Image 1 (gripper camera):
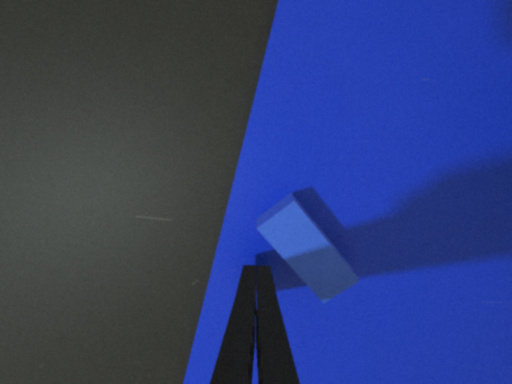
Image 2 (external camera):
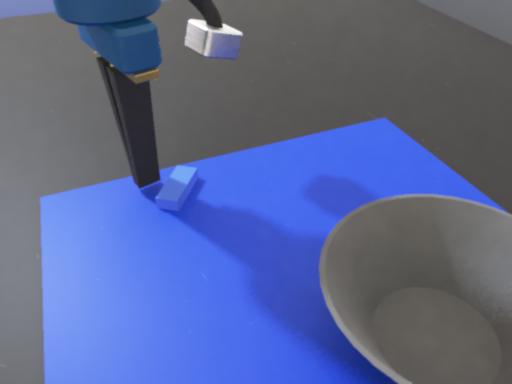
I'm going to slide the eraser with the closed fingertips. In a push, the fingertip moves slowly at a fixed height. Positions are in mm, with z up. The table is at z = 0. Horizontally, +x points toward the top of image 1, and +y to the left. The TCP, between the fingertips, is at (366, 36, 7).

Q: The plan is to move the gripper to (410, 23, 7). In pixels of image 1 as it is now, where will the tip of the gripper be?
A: (287, 201)

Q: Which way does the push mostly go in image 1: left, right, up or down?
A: up

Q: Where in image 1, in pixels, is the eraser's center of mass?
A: (307, 249)

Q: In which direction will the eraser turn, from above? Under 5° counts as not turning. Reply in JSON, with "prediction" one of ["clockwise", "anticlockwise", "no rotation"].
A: {"prediction": "clockwise"}

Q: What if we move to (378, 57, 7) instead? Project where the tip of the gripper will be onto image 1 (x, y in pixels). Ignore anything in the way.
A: (214, 262)

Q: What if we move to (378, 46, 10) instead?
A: (236, 266)
